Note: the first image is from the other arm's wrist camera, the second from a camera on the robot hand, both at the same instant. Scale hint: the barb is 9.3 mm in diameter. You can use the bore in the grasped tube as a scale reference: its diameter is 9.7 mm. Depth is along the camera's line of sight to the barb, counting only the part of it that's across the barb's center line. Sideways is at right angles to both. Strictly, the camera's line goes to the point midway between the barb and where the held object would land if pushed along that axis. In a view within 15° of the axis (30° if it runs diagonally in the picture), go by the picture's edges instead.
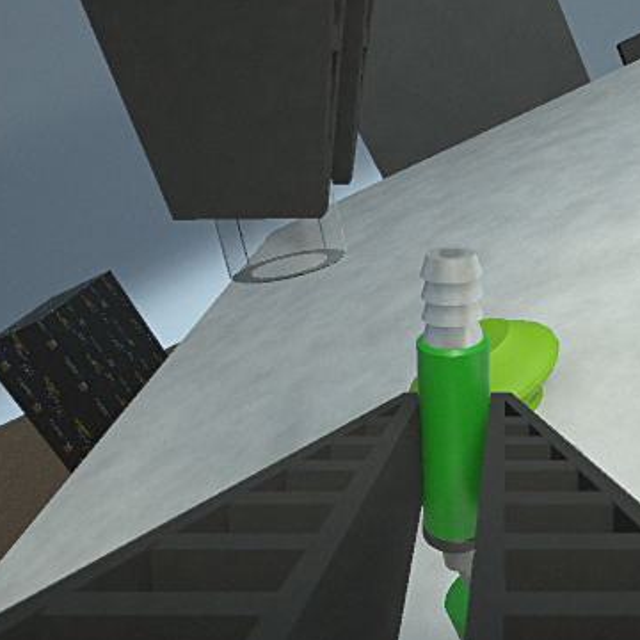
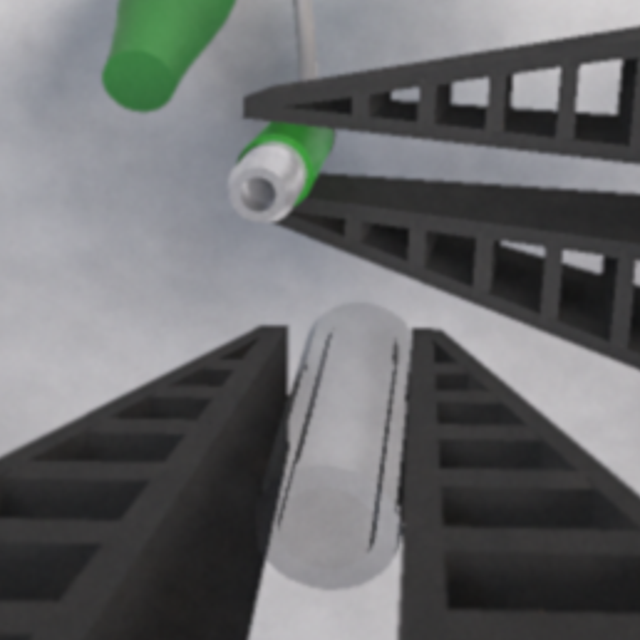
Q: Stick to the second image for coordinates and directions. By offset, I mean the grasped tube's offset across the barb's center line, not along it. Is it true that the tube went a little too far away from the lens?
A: Yes
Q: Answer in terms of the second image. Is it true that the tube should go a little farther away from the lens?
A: No
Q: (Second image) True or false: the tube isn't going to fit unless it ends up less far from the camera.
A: True
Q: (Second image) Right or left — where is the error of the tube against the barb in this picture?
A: Right
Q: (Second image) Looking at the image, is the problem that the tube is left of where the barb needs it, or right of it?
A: It's right of it.
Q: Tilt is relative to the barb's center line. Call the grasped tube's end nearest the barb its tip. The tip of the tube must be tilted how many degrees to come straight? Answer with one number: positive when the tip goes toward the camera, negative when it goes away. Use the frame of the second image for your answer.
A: -9°
